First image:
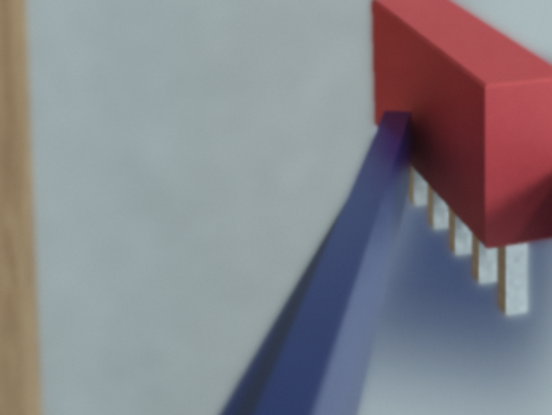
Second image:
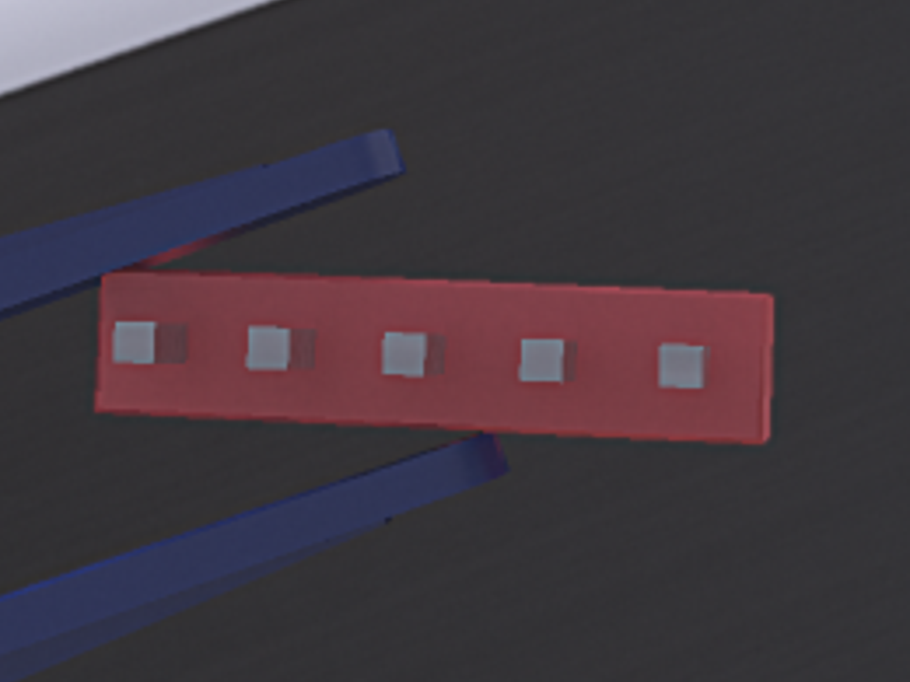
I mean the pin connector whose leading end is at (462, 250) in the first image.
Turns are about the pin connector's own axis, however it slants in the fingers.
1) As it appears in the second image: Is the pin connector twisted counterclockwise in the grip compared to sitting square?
no
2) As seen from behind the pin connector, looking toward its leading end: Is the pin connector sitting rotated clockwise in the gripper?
no
